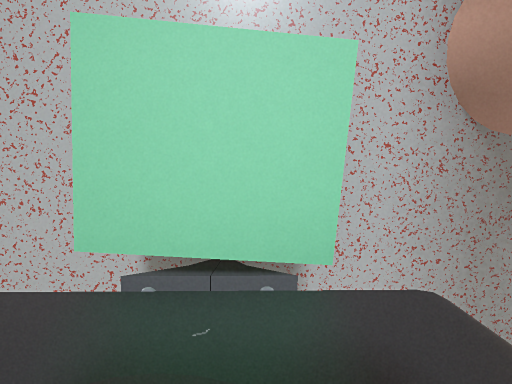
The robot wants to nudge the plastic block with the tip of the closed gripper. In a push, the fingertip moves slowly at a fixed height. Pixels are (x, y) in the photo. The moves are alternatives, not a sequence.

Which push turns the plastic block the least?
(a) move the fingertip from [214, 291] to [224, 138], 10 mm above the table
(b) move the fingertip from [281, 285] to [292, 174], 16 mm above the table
(a)
